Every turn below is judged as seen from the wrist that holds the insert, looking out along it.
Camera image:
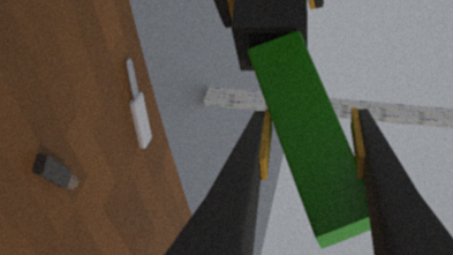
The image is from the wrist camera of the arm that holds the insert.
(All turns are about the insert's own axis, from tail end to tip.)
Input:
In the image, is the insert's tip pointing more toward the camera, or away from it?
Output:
Away
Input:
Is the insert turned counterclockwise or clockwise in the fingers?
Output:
Counterclockwise
